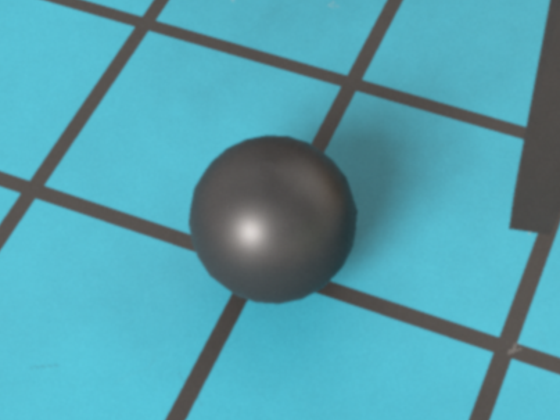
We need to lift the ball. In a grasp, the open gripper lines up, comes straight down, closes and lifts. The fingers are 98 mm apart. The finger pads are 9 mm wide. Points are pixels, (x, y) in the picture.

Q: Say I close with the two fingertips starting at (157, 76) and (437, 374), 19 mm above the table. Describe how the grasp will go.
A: It's held firmly, and lifts cleanly.
